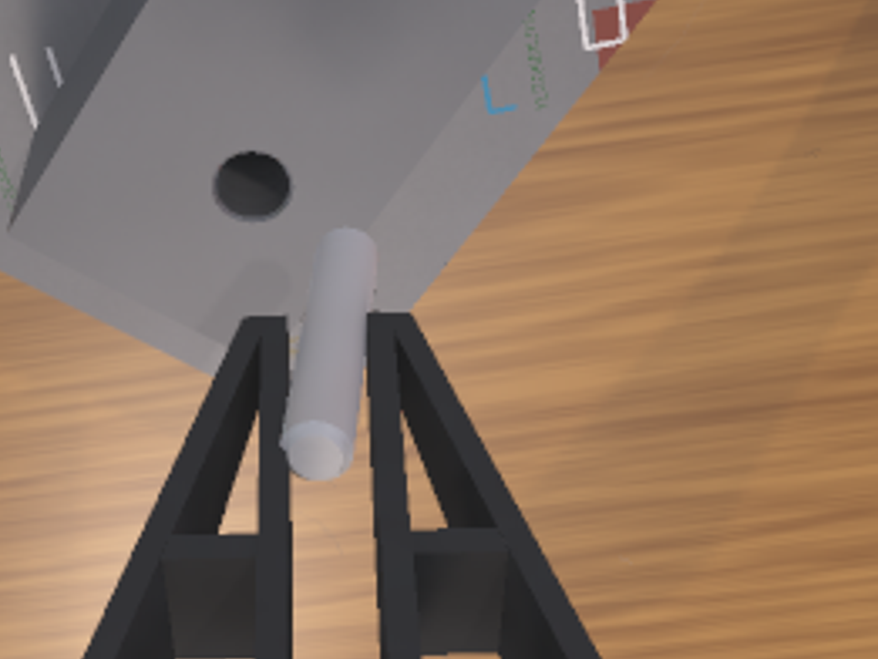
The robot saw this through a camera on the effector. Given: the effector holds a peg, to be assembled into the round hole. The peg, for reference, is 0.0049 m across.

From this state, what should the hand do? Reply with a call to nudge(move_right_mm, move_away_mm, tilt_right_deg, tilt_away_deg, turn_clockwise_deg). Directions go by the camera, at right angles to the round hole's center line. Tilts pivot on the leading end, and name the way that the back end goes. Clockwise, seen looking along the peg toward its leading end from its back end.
nudge(-7.8, 3.0, 6, 2, 0)

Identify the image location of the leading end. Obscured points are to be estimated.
(347, 251)

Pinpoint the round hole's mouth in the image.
(252, 186)

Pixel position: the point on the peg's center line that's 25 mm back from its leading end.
(318, 436)

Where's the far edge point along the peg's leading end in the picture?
(347, 271)

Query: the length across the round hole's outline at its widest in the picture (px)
74 px

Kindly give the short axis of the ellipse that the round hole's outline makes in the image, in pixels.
65 px

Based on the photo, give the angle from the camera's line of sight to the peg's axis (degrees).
29°

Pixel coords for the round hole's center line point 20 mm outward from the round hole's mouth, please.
(247, 312)

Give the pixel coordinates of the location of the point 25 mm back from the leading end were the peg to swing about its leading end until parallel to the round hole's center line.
(358, 447)

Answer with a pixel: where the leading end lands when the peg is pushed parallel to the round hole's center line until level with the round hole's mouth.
(342, 155)

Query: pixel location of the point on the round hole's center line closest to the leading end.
(248, 284)
